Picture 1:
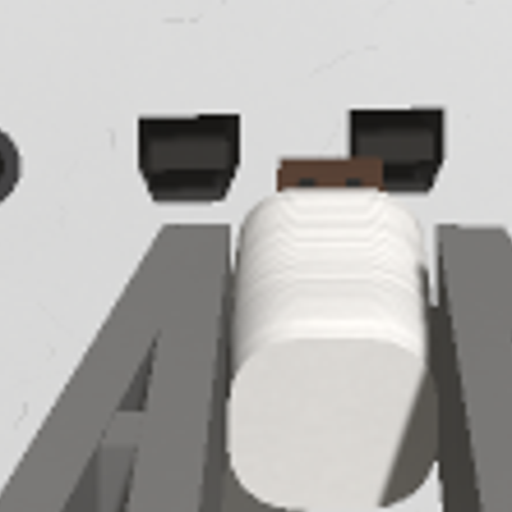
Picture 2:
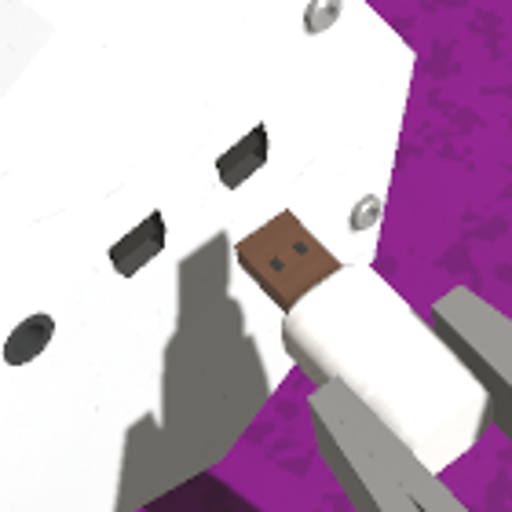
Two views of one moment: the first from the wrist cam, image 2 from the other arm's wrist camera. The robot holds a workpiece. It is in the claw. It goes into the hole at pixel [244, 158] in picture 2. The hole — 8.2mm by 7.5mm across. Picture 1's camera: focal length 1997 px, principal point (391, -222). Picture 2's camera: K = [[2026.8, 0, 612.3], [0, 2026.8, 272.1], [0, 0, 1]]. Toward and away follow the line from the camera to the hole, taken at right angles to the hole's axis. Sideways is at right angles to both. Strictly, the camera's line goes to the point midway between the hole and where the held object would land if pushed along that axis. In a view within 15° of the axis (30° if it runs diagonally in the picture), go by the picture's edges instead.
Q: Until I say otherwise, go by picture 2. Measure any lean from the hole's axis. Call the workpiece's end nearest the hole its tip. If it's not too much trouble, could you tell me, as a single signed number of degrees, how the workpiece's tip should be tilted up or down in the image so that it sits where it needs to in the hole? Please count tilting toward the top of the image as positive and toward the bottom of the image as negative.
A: -8°

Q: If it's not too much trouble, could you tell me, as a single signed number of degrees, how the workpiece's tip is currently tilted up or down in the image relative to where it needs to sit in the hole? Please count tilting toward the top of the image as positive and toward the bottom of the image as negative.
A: +8°

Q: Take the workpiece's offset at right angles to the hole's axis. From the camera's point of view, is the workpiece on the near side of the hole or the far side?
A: The near side.

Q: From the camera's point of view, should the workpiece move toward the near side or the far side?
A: Toward the far side.

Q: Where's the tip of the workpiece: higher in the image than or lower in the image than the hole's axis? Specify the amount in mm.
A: 6.7 mm lower

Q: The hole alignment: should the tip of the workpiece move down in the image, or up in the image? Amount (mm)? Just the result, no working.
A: 6.7 mm up
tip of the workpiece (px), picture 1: (329, 199)
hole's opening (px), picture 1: (396, 152)
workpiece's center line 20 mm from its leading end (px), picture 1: (331, 312)
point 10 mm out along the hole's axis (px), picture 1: (416, 189)
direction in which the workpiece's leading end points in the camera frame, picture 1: [-0.04, -0.18, 0.98]
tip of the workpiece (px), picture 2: (263, 242)
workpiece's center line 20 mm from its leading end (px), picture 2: (366, 350)
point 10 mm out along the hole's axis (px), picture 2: (299, 200)
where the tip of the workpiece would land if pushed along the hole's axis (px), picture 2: (202, 195)
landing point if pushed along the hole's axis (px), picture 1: (313, 158)
